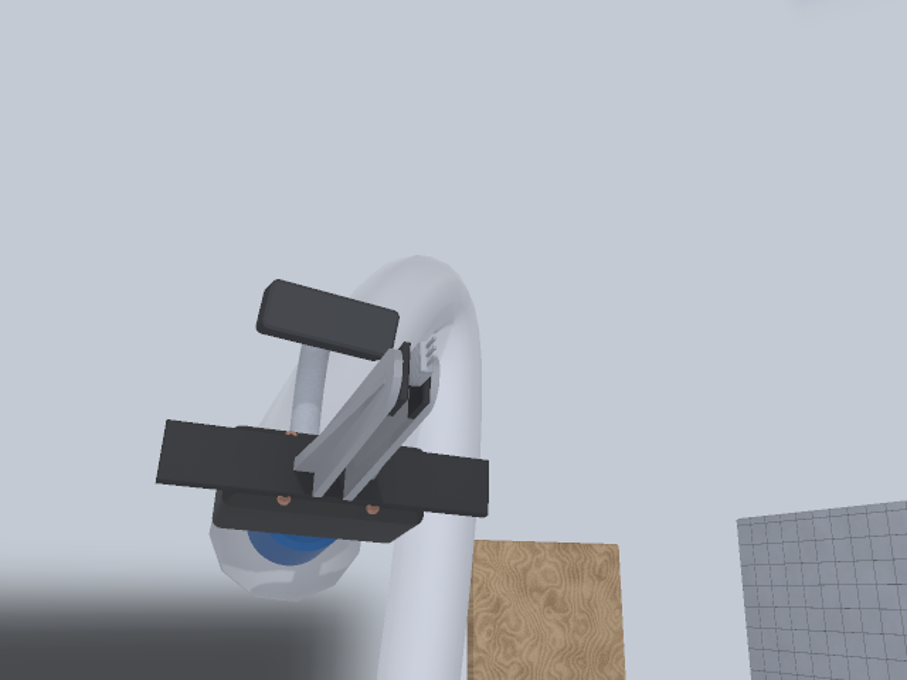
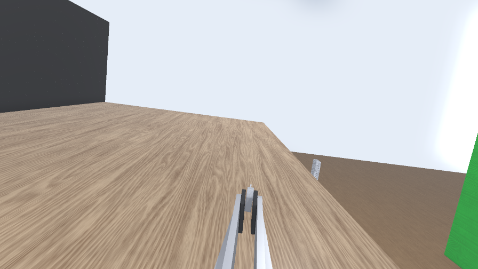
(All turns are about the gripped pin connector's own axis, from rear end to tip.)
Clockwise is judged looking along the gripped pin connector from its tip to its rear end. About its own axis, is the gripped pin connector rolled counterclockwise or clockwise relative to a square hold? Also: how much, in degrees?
counterclockwise, 5 deg
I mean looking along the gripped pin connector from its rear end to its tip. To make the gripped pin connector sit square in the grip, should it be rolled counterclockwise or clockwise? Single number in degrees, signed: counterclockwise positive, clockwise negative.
5
